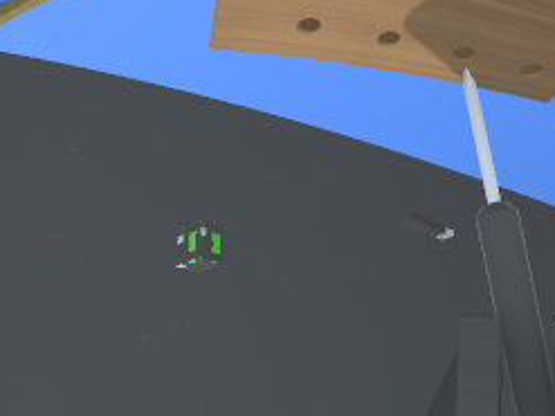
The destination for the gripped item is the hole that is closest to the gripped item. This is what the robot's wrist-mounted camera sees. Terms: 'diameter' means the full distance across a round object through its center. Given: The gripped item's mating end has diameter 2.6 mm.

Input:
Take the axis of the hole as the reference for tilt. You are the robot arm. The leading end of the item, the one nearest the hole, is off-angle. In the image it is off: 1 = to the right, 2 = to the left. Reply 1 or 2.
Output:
2
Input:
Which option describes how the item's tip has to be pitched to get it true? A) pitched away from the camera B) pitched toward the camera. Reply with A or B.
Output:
A
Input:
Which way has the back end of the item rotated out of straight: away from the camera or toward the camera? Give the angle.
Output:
Away from the camera, 15°
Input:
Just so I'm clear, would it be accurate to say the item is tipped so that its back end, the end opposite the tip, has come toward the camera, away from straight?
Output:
No
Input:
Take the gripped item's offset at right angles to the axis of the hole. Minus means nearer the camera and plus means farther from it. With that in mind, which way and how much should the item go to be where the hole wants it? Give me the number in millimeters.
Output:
-2 mm
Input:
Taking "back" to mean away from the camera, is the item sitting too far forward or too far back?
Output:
too far back
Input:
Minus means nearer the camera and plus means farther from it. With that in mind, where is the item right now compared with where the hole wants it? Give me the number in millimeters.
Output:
+2 mm
